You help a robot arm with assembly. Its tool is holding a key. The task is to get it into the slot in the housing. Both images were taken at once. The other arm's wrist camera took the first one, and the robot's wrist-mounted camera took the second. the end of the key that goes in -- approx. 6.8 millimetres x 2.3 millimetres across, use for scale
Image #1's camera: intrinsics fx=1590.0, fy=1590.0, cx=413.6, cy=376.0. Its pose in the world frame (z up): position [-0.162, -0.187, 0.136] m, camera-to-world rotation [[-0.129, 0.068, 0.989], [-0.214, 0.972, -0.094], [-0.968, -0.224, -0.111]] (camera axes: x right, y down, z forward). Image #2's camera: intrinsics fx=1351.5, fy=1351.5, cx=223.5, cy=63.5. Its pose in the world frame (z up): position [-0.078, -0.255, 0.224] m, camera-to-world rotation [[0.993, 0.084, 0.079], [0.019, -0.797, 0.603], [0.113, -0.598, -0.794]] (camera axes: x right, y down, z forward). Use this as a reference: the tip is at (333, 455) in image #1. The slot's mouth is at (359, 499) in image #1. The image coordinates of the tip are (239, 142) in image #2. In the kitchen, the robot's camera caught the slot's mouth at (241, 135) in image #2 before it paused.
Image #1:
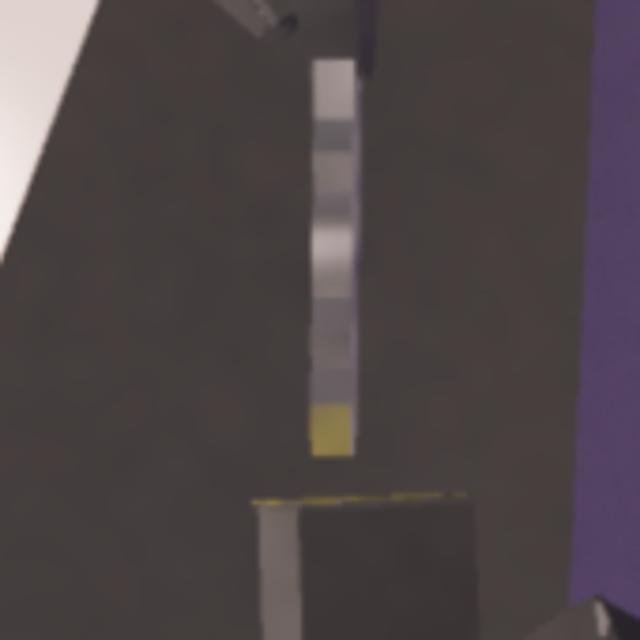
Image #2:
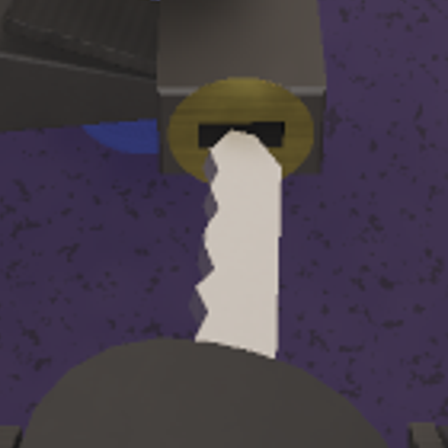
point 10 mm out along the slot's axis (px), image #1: (353, 333)
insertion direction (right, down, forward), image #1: [0.04, 1.00, -0.06]
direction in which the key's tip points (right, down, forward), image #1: [-0.01, 1.00, -0.01]
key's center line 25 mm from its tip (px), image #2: (224, 384)
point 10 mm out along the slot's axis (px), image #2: (243, 215)
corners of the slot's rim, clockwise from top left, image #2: (198, 122), (284, 121), (283, 147), (198, 148)
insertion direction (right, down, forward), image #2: [-0.01, -0.62, 0.79]
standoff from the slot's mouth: 2.7 mm
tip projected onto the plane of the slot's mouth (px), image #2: (238, 121)
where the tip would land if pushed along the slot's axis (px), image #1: (334, 500)

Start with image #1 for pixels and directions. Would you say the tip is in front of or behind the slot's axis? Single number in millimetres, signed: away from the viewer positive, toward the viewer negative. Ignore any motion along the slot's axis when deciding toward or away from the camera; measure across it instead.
-0.5

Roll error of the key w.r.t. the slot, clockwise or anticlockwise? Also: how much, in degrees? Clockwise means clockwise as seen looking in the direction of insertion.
clockwise, 15.9°

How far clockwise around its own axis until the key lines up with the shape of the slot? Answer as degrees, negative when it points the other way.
-15.9

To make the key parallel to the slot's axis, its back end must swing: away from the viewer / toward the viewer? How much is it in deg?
away, 3.1°

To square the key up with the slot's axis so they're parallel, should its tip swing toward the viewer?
yes
